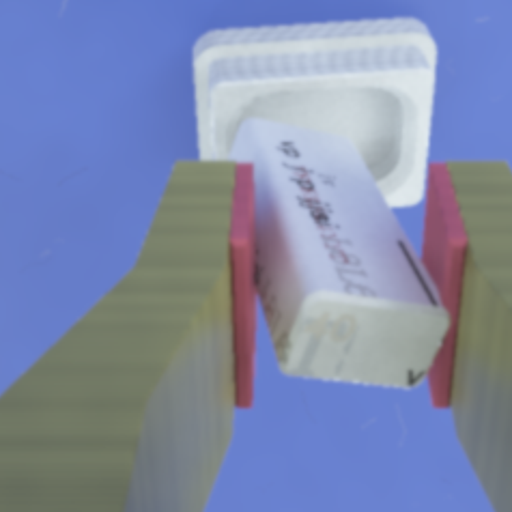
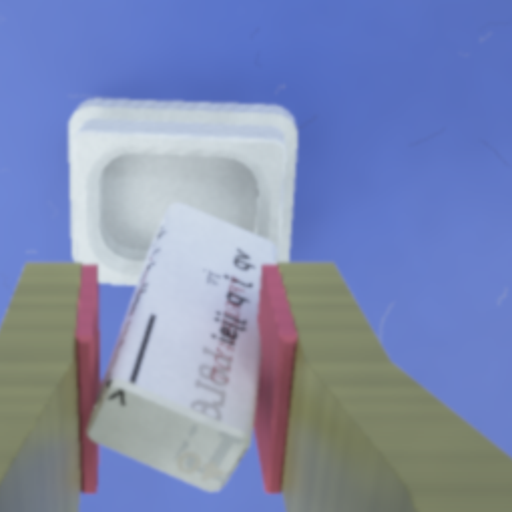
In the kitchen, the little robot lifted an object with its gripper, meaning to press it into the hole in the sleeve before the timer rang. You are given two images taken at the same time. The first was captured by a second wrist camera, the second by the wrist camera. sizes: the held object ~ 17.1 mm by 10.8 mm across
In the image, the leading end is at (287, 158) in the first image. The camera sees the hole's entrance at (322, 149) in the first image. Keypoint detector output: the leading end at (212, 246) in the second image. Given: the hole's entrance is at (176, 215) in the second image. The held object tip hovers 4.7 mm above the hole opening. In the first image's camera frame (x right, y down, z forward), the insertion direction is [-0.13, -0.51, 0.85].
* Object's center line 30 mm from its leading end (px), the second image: (177, 389)
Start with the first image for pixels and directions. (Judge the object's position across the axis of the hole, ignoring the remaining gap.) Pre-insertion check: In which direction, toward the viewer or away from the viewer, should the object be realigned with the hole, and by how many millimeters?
Away from the viewer, 3.7 mm
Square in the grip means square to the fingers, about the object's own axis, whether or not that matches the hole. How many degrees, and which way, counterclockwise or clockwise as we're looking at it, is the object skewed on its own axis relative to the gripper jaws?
19 degrees clockwise
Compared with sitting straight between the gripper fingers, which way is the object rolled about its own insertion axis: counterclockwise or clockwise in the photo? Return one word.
clockwise
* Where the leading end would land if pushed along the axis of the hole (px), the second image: (213, 233)
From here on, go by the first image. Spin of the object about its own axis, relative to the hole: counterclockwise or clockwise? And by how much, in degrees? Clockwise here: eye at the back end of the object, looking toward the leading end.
Clockwise, 21 degrees
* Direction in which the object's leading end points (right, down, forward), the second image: [0.22, -0.46, 0.86]
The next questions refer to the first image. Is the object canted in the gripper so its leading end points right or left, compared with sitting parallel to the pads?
Left
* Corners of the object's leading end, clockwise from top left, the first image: (245, 118), (349, 139), (327, 196), (224, 177)
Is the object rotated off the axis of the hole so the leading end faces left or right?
Left
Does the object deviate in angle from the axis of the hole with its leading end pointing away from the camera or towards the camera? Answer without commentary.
Away
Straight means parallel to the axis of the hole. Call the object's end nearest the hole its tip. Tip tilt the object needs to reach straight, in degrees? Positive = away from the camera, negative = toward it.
-7°
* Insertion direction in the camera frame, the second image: [0.13, -0.33, 0.93]
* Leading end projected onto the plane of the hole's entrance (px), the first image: (283, 137)
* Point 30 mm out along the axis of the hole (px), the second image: (157, 317)
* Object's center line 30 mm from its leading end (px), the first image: (346, 295)
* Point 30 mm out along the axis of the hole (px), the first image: (362, 306)
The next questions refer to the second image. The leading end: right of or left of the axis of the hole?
Right
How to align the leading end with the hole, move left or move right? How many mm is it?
Left, 6.1 mm
